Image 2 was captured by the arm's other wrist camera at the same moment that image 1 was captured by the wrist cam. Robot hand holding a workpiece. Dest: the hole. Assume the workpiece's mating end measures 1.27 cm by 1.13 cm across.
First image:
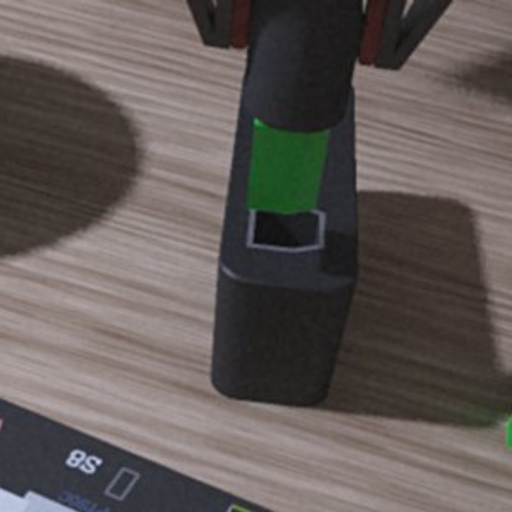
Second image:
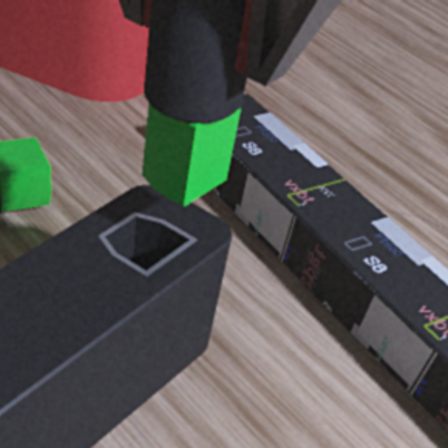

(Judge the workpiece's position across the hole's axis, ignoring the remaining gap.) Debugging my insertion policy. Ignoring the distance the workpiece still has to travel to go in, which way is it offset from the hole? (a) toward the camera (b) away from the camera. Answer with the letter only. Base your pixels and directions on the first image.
a
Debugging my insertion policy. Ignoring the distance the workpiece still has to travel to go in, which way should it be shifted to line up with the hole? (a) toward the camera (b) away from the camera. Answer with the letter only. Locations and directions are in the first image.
b
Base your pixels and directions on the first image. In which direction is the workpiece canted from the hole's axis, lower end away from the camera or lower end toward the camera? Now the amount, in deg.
1 degree away
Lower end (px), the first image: (282, 191)
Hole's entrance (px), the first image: (287, 225)
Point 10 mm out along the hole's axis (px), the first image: (295, 170)
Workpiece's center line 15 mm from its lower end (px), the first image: (296, 92)
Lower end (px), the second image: (180, 180)
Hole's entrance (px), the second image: (144, 240)
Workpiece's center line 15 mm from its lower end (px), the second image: (194, 88)
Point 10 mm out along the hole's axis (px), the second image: (149, 189)
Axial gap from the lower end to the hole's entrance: 10 mm
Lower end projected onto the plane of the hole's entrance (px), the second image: (173, 231)
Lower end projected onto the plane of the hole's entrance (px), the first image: (274, 246)
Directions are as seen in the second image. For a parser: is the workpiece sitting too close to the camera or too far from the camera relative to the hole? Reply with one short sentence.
It is too far from the camera.
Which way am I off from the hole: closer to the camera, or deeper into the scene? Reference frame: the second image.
Deeper into the scene.
